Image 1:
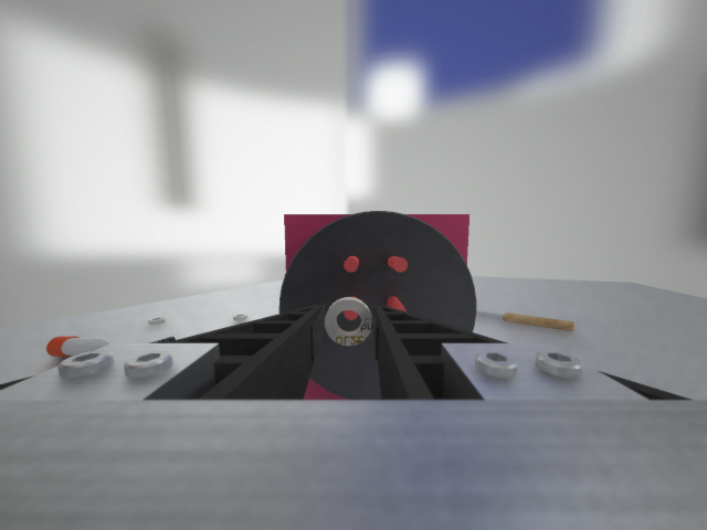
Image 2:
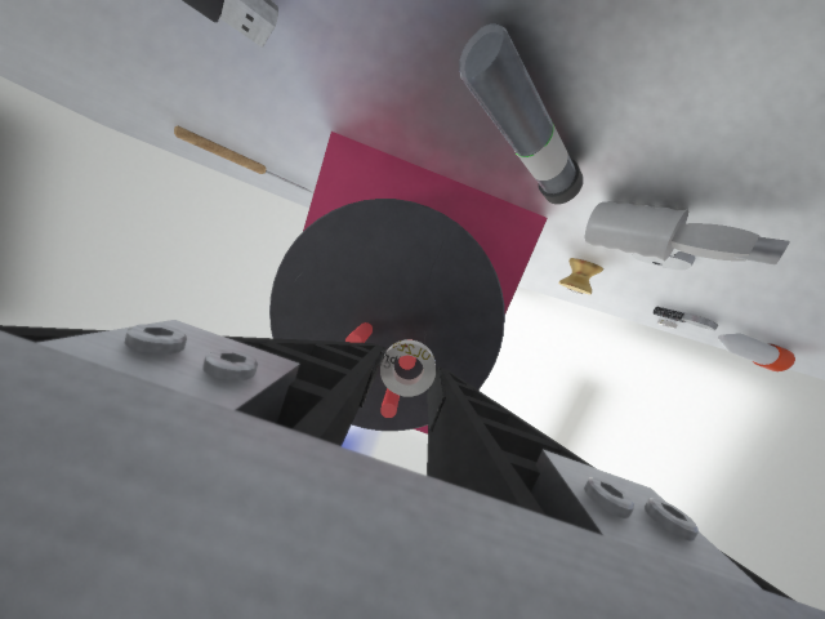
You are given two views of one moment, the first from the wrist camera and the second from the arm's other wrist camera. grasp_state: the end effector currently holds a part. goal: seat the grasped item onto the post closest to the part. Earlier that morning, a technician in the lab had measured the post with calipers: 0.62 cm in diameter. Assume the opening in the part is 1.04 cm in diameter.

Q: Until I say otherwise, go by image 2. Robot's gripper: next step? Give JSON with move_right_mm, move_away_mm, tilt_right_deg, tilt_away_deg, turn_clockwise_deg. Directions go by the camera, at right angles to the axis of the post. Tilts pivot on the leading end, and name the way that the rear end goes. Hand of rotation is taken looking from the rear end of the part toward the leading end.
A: {"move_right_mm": -0.8, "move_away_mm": 0.8, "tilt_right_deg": 0, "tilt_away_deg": 0, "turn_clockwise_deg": 0}
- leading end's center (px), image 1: [349, 319]
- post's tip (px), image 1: [351, 313]
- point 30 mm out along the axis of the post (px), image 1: [347, 336]
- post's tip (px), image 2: [407, 361]
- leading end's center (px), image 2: [408, 365]
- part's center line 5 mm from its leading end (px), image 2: [407, 370]
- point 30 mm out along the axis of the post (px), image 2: [400, 394]
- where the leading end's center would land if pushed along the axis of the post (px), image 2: [409, 360]
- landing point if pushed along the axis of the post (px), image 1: [349, 315]

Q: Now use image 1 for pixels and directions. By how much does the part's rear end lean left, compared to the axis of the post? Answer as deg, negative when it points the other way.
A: 0
